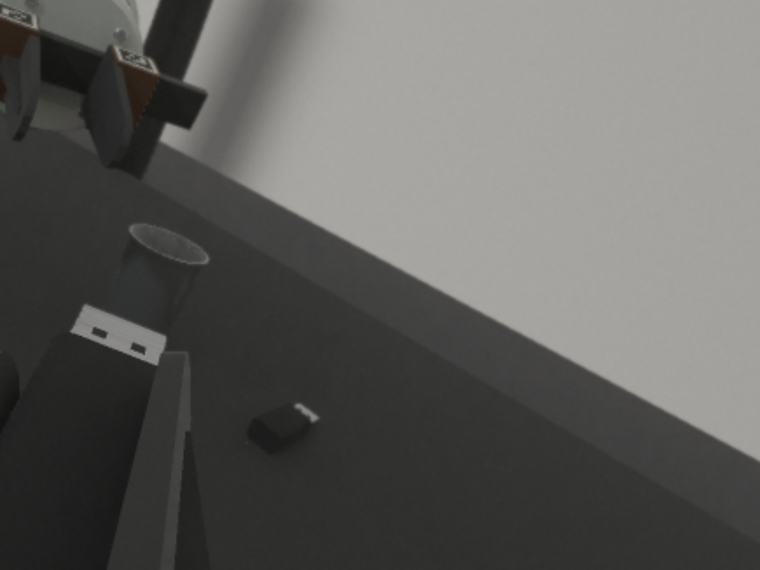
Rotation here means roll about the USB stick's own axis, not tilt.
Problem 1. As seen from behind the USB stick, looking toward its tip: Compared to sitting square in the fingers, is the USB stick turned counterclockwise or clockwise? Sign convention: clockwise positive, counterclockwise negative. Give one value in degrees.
23
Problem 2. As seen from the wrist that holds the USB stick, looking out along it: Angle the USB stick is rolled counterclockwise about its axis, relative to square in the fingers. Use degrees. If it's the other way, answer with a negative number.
-23
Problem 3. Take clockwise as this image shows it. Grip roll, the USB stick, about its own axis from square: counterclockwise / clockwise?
clockwise
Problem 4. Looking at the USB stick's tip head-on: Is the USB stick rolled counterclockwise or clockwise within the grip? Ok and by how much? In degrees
23 degrees counterclockwise
